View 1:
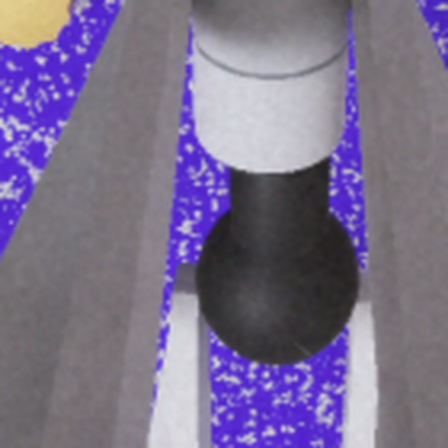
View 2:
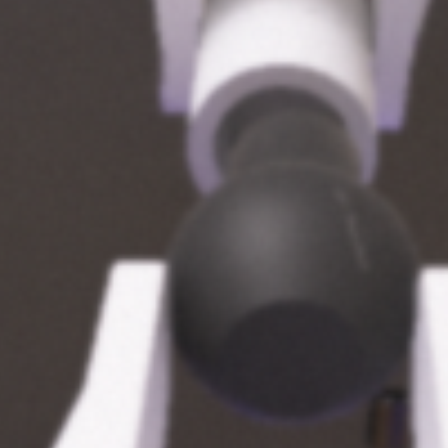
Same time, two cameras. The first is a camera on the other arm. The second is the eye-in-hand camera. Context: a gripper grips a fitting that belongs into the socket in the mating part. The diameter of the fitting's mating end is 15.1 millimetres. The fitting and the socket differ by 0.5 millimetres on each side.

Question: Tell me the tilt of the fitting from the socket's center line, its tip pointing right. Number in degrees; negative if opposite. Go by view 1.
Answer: 0
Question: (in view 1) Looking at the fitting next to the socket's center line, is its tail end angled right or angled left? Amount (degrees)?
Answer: 0°
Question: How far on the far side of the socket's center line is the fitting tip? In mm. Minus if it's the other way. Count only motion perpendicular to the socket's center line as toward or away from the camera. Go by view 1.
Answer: 0.2
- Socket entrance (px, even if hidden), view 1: (269, 122)
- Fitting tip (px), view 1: (280, 143)
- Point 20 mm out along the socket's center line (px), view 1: (268, 224)
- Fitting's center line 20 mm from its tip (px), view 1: (278, 242)
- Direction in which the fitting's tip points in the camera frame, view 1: [0.03, -0.85, -0.52]
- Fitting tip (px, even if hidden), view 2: (296, 168)
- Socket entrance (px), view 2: (282, 149)
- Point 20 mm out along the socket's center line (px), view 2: (279, 234)
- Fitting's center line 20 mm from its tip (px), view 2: (294, 255)
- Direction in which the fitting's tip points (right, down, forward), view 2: [-0.04, -0.53, 0.85]
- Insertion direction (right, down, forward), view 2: [-0.04, -0.53, 0.85]
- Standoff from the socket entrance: 4.1 mm
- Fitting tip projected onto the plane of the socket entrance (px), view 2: (296, 152)
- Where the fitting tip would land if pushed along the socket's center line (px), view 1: (281, 121)
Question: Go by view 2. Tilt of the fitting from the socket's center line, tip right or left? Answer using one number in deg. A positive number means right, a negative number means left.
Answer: 0
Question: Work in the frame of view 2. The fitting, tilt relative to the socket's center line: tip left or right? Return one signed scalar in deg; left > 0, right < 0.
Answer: 0
